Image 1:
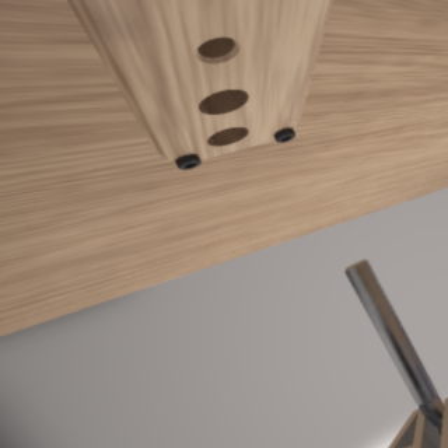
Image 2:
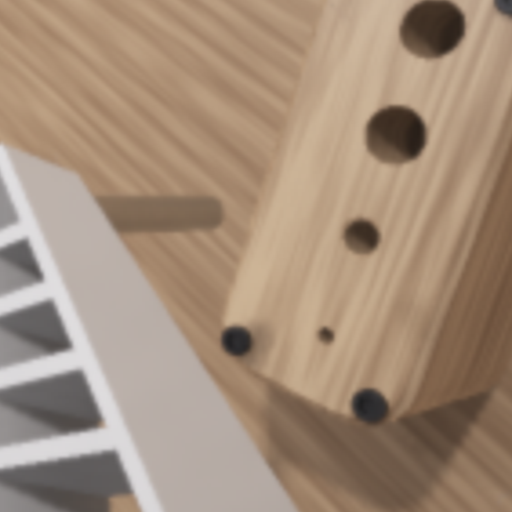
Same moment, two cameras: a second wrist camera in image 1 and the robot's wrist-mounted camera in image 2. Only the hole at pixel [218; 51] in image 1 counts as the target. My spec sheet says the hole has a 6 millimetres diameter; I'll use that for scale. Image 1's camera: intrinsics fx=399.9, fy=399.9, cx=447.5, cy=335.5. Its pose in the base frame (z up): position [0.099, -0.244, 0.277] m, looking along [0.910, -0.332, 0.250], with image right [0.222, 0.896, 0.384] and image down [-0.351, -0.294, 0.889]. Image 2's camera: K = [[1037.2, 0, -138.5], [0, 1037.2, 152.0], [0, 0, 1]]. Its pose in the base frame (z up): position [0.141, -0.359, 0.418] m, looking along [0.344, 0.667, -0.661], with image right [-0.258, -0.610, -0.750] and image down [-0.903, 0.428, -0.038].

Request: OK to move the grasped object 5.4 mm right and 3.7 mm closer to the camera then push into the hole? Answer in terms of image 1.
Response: Not yet. That move goes the wrong way. Tilt the grasped object's back end 3 degrees left, pivoting on its leading end. Shift the grasped object 5.4 mm left and 3.7 mm closer to the camera. Then slide it straight in.
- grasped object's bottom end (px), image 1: [355, 263]
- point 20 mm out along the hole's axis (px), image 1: [278, 171]
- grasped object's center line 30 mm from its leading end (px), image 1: [422, 389]
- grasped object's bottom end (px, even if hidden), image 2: [210, 212]
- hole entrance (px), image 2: [359, 237]
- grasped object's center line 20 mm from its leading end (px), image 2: [126, 214]
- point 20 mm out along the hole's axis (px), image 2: [305, 239]
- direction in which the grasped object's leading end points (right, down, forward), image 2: [0.78, 0.03, 0.62]
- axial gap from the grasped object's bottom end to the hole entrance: 39.7 mm
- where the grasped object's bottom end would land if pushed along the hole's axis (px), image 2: [330, 212]
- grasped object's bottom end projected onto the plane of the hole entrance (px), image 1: [255, 52]
